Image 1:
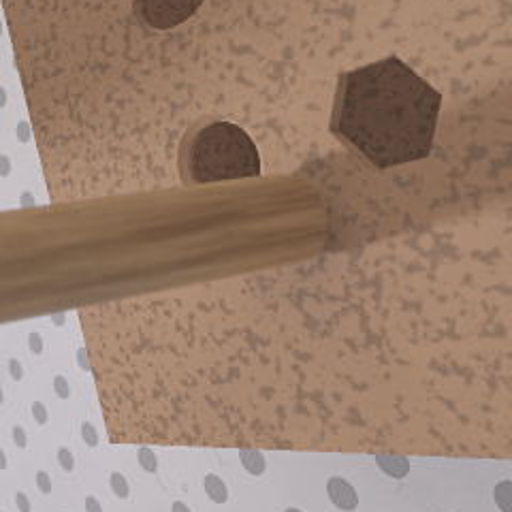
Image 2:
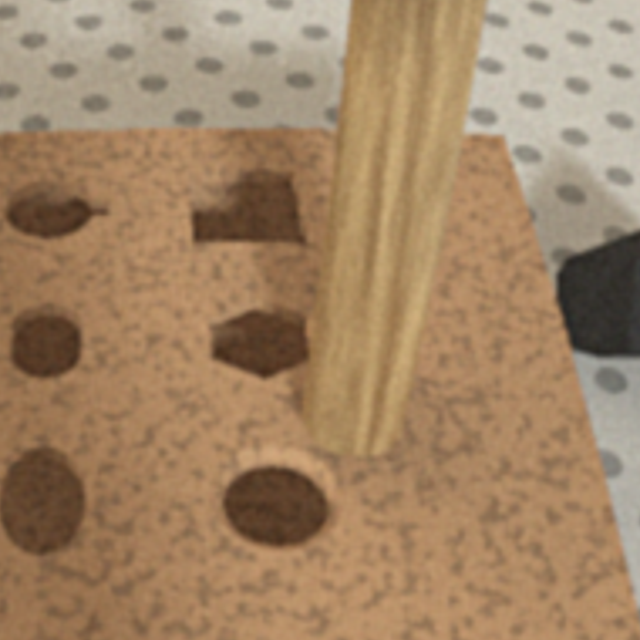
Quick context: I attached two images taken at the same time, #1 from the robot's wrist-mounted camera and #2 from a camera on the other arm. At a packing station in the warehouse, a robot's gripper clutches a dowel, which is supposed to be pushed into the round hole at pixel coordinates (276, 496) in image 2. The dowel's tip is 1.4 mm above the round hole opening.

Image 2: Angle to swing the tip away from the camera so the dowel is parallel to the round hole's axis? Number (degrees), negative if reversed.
0

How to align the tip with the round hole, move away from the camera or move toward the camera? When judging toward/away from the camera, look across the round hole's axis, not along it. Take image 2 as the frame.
toward

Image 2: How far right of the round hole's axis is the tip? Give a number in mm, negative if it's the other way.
6.2

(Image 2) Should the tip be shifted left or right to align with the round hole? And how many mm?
left, 6.2 mm
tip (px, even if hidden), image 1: (288, 217)
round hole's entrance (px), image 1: (218, 164)
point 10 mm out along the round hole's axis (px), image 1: (159, 172)
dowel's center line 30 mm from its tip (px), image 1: (84, 252)
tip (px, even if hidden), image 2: (352, 421)
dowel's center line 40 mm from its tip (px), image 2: (404, 97)
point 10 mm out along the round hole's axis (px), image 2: (285, 430)
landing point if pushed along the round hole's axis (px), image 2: (350, 430)
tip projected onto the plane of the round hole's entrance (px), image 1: (296, 216)
